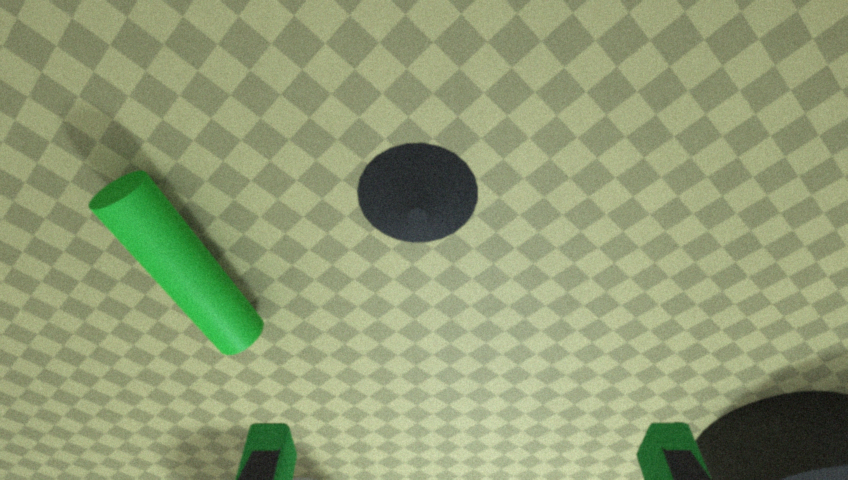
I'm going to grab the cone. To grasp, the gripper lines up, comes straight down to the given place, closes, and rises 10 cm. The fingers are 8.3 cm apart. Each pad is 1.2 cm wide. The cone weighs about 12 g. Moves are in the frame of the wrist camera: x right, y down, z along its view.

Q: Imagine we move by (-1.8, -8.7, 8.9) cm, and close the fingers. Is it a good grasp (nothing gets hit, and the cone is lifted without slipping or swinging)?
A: No

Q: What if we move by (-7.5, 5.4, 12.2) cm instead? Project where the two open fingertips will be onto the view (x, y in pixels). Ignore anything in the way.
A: (194, 460) and (374, 460)

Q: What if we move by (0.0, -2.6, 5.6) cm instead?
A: (332, 304) and (576, 304)
